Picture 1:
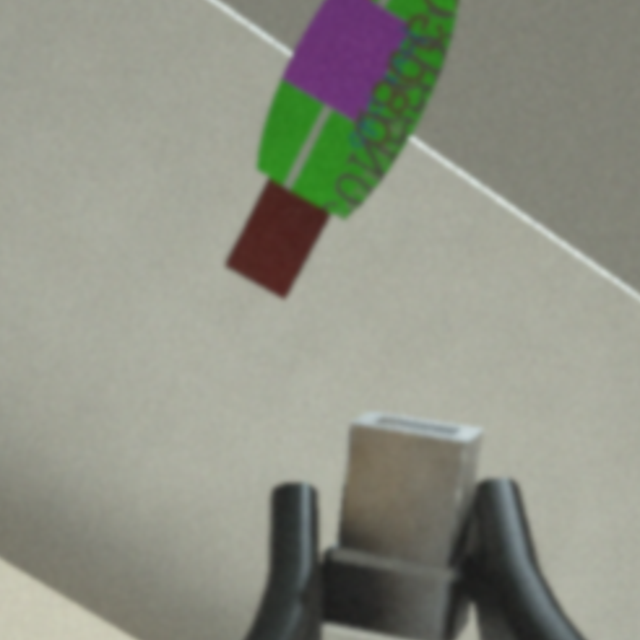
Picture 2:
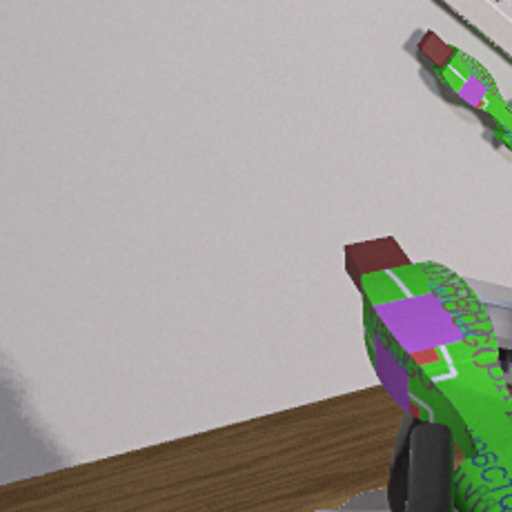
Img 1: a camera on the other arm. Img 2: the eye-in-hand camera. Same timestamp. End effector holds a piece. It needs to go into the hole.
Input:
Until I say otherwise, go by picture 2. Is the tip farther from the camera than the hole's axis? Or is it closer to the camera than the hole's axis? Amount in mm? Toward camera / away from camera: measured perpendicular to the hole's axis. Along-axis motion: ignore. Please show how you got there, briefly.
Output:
Picture 2: tip at [368, 252], hole at [489, 357]
Picture 1: tip at [257, 278], hole at [417, 425]
Let g be the gap along the axis, d the offset away from picture 2's camera, and s the offset to the right in picture 2
s ≈ -22.7 mm
In picture 2 it looks -19.9 mm out along the axis: 0.44 g + 0.89 d + 0.11 s = -19.9
In picture 1 it looks 16.1 mm out along the axis: 0.99 g - 0.17 d = 16.1
Solving: g = 11.9 mm, d = -25.4 mm
=> 25.4 mm closer
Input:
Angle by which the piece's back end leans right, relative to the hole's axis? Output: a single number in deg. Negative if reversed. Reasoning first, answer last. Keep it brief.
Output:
Tip at [368, 252]
50 mm back along its center line: [490, 429]
If it were straight, that would be at [347, 386]
The difference has a component of 142.3 px right
At about 7.14 px/mm, that's 142.3 / 7.14 = 19.9 mm
Its back end leans asin(19.9 / 50) = 23° that way, so its tip points left
=> 23
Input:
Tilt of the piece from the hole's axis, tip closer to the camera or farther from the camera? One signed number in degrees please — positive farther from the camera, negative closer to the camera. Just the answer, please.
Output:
-12
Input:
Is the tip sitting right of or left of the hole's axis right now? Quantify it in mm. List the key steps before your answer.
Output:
Tip at [368, 252], hole at [489, 357]
Gap along the axis ≈ 12.0 mm
Pushed straight in, it lands at [371, 228]
Its miss has a component of 119.3 px left
Scale that way ≈ 5.26 px/mm
Offset = 119.3 / 5.26 = 22.7 mm
=> 22.7 mm left
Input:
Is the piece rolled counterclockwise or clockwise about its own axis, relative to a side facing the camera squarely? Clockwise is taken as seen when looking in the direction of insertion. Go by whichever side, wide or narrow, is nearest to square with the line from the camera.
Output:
clockwise
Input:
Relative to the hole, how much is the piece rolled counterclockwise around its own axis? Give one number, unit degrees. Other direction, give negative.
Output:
15
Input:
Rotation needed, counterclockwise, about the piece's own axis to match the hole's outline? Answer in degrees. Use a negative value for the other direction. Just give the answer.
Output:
-15
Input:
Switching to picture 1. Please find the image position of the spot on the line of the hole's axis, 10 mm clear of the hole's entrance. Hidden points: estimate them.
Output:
[429, 335]
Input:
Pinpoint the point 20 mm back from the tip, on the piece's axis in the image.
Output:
[331, 137]
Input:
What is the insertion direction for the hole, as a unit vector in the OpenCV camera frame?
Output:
[-0.11, 0.95, 0.30]
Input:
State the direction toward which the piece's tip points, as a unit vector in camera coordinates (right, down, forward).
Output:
[-0.48, 0.75, 0.46]
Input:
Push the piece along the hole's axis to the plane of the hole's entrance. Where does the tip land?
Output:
[249, 372]
